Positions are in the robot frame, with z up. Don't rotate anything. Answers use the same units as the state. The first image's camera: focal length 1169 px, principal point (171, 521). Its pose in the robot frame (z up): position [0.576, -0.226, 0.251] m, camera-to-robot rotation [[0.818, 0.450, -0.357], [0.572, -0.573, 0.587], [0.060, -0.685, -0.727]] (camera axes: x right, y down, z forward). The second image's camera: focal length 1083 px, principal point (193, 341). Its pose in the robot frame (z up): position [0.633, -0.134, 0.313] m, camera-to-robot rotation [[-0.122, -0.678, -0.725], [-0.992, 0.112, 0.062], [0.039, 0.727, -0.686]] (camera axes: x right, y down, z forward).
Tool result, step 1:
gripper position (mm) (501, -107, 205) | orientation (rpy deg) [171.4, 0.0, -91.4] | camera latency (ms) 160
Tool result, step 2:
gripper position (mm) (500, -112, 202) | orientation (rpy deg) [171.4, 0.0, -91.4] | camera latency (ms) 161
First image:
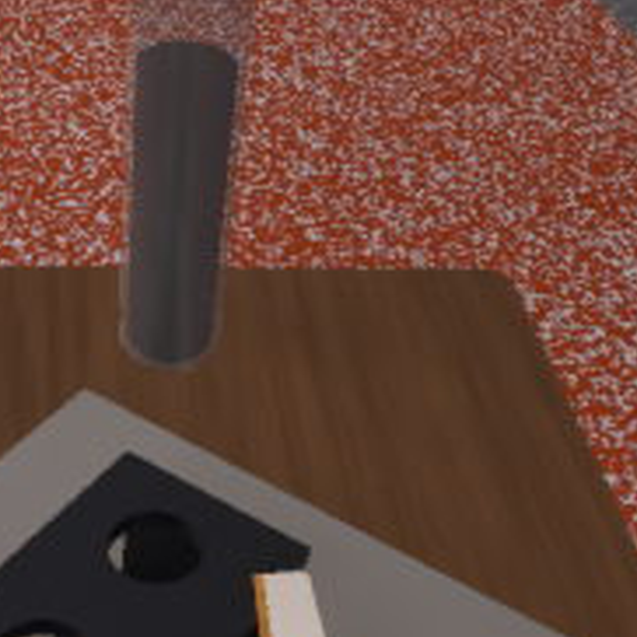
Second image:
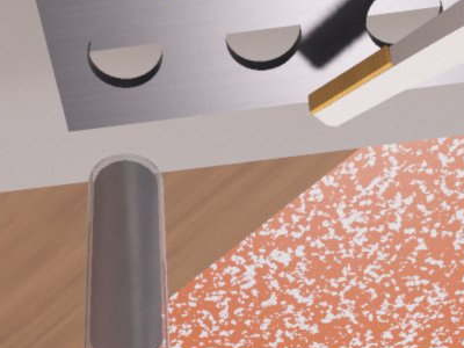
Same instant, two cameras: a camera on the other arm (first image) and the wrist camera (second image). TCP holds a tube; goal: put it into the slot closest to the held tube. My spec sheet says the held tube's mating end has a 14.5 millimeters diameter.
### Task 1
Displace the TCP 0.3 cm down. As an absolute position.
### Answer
(500, -112, 199)
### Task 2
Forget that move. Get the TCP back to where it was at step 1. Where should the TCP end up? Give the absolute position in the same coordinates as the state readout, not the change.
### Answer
(501, -107, 205)
